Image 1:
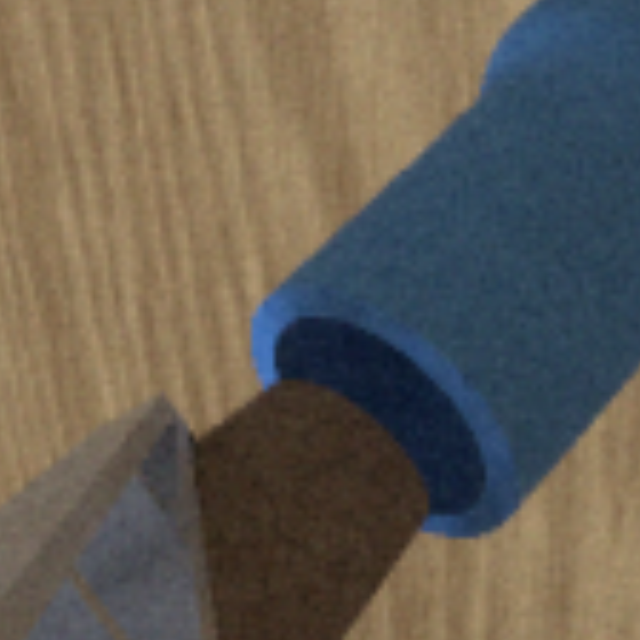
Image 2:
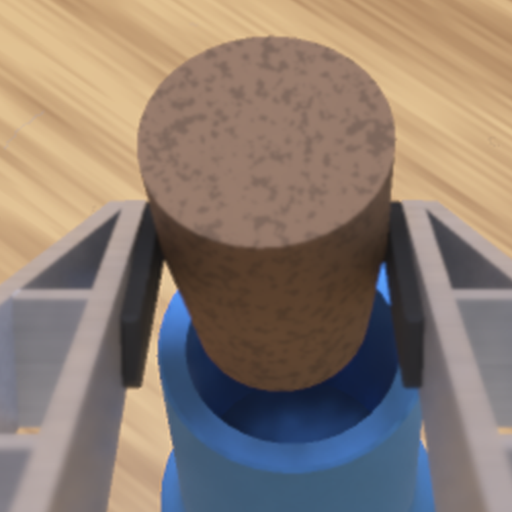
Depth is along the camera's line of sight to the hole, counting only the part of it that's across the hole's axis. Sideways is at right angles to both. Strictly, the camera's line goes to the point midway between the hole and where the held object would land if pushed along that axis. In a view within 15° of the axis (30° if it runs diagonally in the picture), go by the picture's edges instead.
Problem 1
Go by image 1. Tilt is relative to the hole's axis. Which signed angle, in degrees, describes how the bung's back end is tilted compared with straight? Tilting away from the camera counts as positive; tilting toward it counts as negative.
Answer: +2°
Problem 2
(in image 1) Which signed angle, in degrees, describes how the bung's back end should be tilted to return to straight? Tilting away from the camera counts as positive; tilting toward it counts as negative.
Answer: -2°
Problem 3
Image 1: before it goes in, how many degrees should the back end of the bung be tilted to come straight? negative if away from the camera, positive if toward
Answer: +2°
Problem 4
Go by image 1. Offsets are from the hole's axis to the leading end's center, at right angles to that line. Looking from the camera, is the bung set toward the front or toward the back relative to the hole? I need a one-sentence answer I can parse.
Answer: It is set toward the back.
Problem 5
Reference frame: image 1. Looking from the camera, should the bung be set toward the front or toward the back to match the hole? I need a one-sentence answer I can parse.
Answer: It should be set toward the front.
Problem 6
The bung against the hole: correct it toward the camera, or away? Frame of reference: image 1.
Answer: toward the camera
